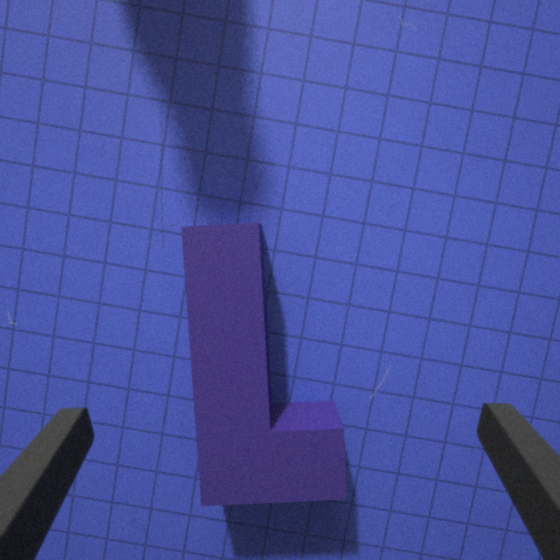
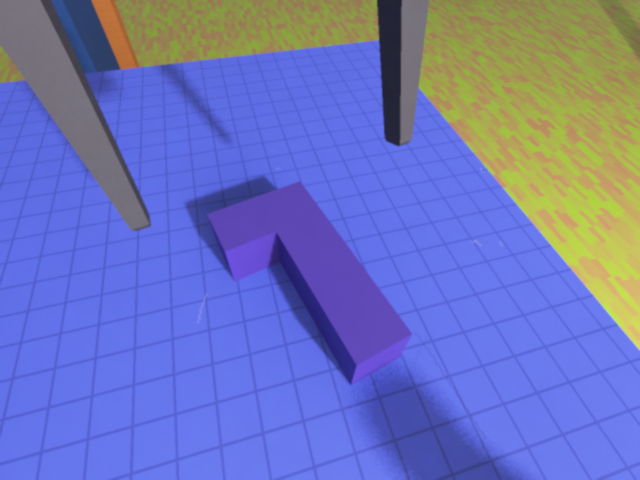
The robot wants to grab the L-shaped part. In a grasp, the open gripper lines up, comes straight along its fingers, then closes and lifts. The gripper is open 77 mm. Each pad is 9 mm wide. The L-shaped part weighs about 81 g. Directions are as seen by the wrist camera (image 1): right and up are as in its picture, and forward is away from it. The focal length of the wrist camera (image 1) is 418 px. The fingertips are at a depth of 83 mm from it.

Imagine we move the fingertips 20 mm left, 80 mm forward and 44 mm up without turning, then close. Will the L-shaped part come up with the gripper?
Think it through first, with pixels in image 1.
Open fingertips: [131, 239] and [328, 237]
Their height above the table: 7 mm
Way in: clear.
The fingers overlap it by 23 mm from their tips.
Width at the pads: 26 mm
Once gripped, the pads press on it head-on.
Weight: about 81 g
Center of mass: [248, 376]
The pads can hold that.
Answer: Yes.

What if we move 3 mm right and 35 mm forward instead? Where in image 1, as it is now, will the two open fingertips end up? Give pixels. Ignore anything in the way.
[159, 379] and [432, 375]

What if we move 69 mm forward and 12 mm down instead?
[176, 390] and [389, 388]

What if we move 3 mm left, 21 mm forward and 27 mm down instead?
[118, 499] and [427, 495]

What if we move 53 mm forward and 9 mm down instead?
[164, 393] and [401, 391]

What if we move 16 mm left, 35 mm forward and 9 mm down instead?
[88, 413] and [362, 410]
